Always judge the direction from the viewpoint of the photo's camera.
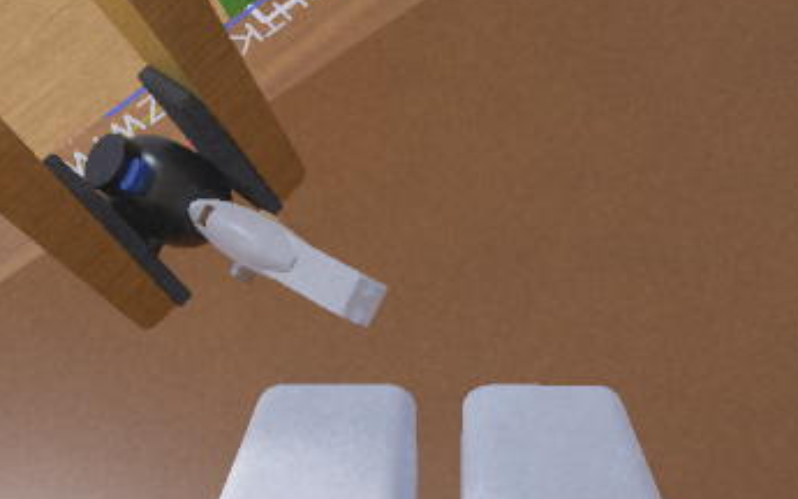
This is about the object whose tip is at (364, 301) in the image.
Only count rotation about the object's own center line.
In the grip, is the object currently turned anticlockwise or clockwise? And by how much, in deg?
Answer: Anticlockwise, 18°

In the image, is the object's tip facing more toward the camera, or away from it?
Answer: Toward

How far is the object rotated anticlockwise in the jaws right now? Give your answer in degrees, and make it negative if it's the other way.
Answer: +18
